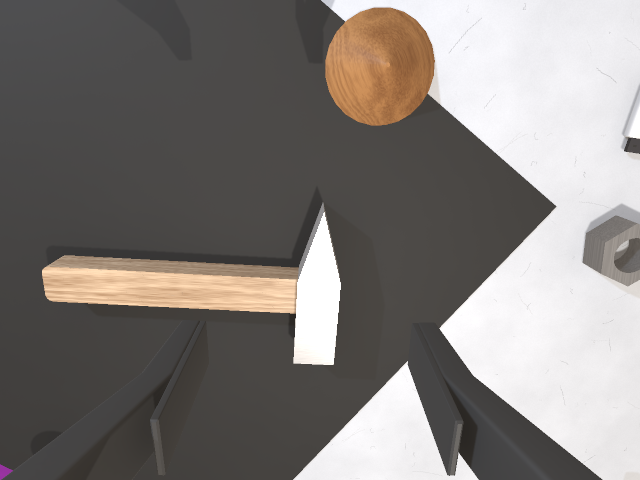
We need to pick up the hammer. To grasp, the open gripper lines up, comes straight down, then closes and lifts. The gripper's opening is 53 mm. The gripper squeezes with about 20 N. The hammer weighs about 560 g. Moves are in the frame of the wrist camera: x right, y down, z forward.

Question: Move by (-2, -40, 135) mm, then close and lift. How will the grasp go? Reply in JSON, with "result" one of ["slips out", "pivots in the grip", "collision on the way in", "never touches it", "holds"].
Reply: {"result": "never touches it"}

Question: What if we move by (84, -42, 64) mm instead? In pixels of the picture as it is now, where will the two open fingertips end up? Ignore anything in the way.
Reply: (450, 203) and (576, 205)

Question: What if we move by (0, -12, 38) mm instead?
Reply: (237, 282) and (386, 284)

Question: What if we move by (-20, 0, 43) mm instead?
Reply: (183, 313) and (329, 314)

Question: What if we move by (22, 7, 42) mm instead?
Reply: (299, 334) and (444, 335)

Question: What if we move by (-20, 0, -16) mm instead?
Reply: (97, 359) and (334, 361)

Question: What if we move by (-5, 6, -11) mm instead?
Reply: (173, 378) and (396, 380)
